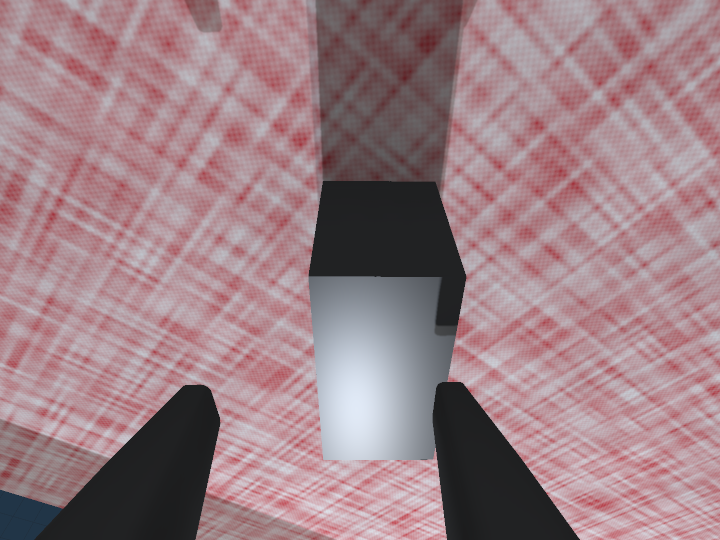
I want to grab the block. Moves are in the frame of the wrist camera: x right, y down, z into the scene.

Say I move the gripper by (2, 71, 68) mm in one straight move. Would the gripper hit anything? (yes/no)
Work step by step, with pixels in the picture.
Path of the gripper's tip: (324, 402) to (342, 527)
Height above the table: 67 mm to 54 mm
Nothing is in the way.
Answer: no
